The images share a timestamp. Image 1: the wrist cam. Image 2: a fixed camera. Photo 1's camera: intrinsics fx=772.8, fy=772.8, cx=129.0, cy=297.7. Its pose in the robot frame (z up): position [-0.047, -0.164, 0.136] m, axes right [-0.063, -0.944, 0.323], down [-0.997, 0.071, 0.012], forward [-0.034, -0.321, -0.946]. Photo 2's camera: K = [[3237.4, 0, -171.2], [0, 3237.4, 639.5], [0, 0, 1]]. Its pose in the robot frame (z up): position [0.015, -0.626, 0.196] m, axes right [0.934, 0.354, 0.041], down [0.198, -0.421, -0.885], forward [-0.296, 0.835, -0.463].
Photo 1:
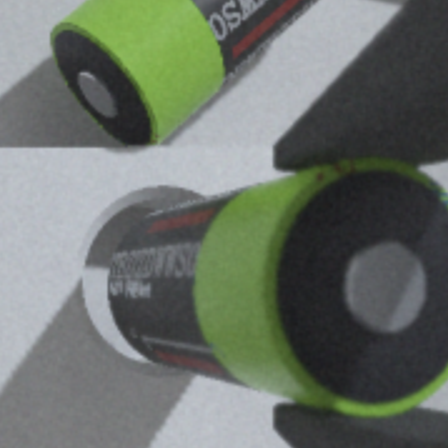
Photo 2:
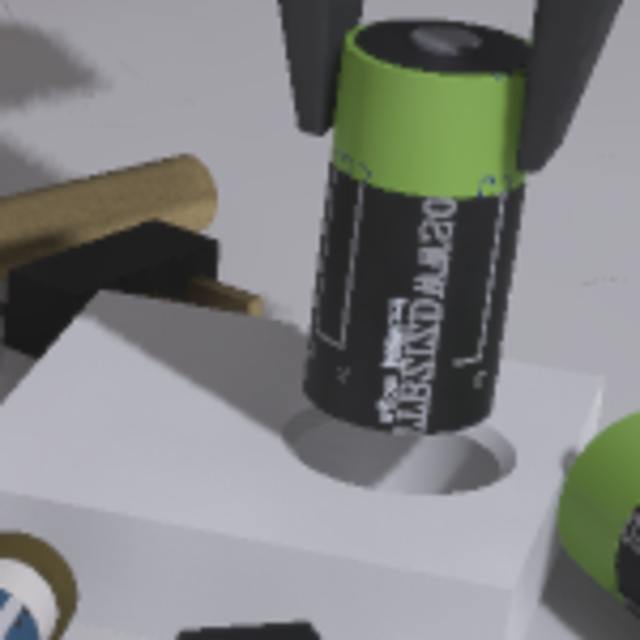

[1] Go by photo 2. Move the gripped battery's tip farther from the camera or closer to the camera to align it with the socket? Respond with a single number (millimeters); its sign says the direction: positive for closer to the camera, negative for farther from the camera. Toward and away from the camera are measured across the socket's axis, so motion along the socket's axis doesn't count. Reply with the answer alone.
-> 0.1

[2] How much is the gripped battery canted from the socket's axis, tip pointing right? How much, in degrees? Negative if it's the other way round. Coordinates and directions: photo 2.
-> 0
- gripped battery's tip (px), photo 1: (183, 287)
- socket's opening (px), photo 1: (167, 281)
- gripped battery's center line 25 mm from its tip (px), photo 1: (258, 287)
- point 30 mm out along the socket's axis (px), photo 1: (251, 279)
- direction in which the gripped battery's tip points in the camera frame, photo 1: [-0.32, -0.01, 0.95]
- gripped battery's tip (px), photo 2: (397, 398)
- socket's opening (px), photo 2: (398, 445)
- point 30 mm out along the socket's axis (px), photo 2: (426, 241)
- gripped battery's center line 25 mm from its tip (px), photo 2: (420, 226)
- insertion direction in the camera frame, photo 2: [-0.04, 0.89, 0.46]
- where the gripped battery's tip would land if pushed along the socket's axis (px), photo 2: (391, 444)
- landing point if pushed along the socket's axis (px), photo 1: (167, 287)
